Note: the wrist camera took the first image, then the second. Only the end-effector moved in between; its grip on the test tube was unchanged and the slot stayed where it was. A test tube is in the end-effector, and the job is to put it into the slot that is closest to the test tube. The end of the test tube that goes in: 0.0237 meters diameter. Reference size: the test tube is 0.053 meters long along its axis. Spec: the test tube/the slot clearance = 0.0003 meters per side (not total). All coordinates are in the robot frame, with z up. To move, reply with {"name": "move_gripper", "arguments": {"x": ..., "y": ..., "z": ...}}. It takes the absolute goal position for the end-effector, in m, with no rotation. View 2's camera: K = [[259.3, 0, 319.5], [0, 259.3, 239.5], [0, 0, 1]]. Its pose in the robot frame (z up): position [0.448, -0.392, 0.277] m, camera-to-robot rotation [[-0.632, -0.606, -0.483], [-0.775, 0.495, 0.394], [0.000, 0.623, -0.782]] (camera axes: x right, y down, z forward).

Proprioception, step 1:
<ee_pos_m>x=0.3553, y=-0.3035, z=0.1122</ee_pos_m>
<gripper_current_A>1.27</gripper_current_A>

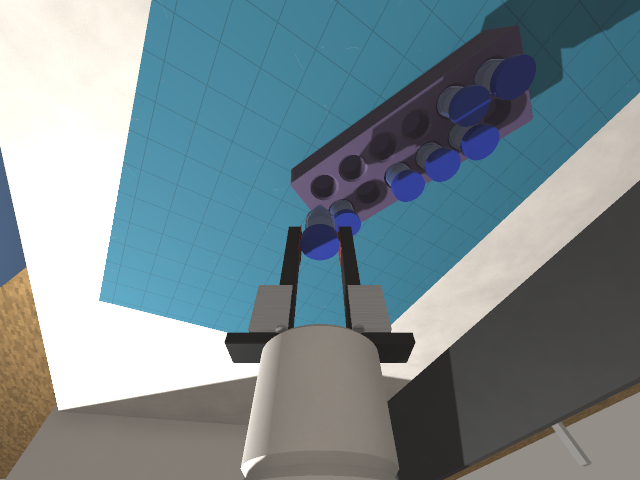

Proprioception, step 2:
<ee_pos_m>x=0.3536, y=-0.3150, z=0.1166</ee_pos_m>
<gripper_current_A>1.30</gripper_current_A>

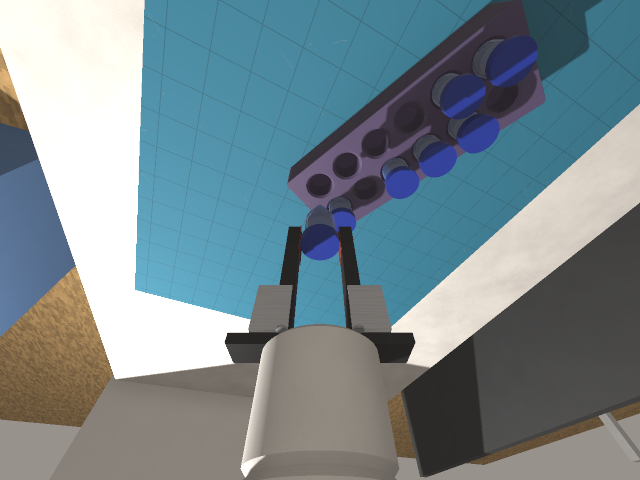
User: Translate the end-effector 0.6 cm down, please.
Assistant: {"name": "move_gripper", "arguments": {"x": 0.3536, "y": -0.3150, "z": 0.1106}}

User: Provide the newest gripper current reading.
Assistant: 1.30 A

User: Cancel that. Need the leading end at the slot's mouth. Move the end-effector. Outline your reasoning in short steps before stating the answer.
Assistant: Now at x=0.3536, y=-0.3150, z=0.1166
Move by x=-0.0001, y=-0.0002, z=-0.0406
x: 0.3536 - 0.0001 = 0.3535
y: -0.3150 - 0.0002 = -0.3152
z: 0.1166 - 0.0406 = 0.0760
Answer: {"name": "move_gripper", "arguments": {"x": 0.3535, "y": -0.3152, "z": 0.0760}}
